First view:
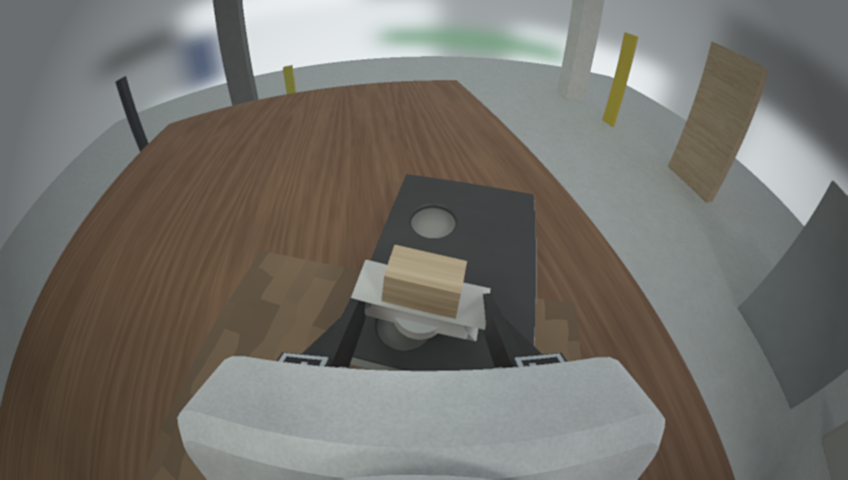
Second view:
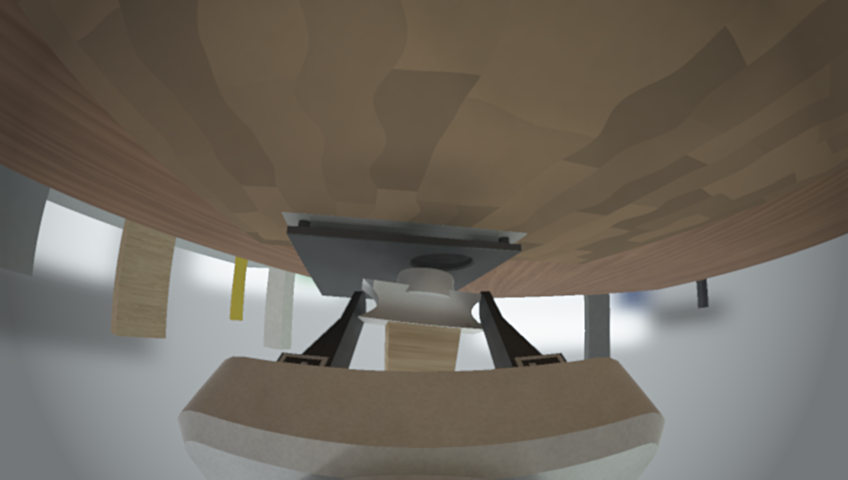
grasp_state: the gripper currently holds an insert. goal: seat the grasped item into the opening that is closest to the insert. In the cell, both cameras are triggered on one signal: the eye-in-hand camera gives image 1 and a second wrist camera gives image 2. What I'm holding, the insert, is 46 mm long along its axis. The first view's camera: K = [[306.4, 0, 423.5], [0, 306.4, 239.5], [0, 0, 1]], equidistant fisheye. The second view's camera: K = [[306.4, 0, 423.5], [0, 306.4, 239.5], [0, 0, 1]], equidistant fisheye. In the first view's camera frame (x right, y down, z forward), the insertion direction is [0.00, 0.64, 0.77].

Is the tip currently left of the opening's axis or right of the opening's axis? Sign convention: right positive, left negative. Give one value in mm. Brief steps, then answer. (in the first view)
Tip at x=419, y=314, opening at x=404, y=323
Gap along the axis ≈ 6.0 mm
Pushed straight in, it lands at x=419, y=319
Its miss has a component of 15.0 px right
Scale that way ≈ 1.94 px/mm
Offset = 15.0 / 1.94 = 7.7 mm
=> +7.7

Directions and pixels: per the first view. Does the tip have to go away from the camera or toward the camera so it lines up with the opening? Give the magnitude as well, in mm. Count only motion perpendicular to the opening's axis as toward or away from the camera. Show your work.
The first view: tip at x=419, y=314, opening at x=404, y=323
The second view: tip at x=425, y=276, opening at x=441, y=263
Let g be the gap along the axis, d the offset away from the first view's camera, and s the offset to the right in the first view
s ≈ 7.7 mm
In the first view it looks 3.1 mm out along the axis: 0.41 g + 0.91 d - 0.05 s = 3.1
In the second view it looks 6.2 mm out along the axis: 0.96 g + 0.28 d + 0.01 s = 6.2
Solving: g = 6.1 mm, d = 1.1 mm
=> toward, 1.1 mm

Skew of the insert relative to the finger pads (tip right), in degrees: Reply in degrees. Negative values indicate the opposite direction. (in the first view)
-4

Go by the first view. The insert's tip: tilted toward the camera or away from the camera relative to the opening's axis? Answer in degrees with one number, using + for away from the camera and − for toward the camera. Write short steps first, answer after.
If it were straight, the insert would be seen about 25° from end-on
It's seen about 22° from end-on
Its back end leans 25 - 22 = 3° toward the camera, so its tip points away from the camera
=> +3

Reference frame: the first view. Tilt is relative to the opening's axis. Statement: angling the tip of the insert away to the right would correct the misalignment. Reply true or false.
true

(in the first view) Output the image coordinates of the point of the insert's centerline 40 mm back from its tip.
x=425, y=276

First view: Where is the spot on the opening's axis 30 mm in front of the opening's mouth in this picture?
x=400, y=294

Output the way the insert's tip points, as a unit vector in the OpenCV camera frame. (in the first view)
[-0.07, 0.59, 0.81]

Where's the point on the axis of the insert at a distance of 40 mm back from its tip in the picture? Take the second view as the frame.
x=419, y=361

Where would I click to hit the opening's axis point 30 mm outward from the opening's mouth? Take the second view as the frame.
x=442, y=326

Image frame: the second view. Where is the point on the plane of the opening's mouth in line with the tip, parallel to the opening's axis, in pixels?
x=425, y=264

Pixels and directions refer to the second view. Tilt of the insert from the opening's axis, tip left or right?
right

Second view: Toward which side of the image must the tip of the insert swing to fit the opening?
Left
